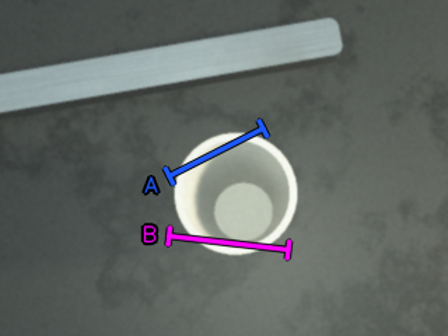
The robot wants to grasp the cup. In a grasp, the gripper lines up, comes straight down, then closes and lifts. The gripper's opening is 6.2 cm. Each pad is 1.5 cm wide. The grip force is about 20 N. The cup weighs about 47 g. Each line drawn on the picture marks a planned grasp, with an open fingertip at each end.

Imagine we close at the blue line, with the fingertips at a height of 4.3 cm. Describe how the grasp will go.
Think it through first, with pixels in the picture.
Open fingertips: (169, 176) and (263, 128)
Way in: clear.
The fingers overlap it by 3.9 cm from their tips.
They only catch its edge, so the first finger pushes it aside.
Answer: A finger catches its edge, and pushes it aside.
